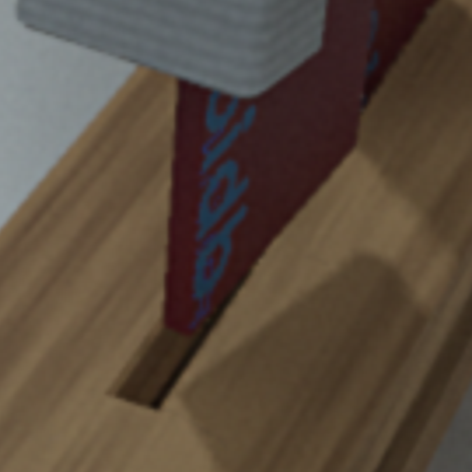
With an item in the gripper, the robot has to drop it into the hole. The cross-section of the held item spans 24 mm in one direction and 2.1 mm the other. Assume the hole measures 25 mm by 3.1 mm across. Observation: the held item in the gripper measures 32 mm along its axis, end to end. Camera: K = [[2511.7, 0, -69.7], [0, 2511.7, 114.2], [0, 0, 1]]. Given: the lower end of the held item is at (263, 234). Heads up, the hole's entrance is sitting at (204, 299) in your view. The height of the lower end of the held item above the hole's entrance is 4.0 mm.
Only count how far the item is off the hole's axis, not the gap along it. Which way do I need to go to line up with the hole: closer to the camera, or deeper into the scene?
Closer to the camera.
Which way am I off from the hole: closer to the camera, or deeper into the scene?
Deeper into the scene.
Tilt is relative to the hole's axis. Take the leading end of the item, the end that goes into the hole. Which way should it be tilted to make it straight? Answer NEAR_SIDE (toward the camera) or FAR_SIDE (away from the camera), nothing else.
NEAR_SIDE
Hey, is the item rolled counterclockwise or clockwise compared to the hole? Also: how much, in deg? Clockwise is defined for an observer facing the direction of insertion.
clockwise, 8°
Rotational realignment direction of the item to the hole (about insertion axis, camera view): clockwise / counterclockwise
counterclockwise
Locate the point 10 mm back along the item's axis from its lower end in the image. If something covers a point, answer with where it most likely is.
(274, 119)
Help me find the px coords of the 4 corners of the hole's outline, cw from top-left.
(246, 204), (287, 215), (158, 406), (112, 392)
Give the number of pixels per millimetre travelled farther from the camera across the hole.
8.5
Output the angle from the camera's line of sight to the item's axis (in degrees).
50°
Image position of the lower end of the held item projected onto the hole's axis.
(209, 251)
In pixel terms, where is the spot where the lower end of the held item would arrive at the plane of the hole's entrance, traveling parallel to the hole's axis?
(257, 281)
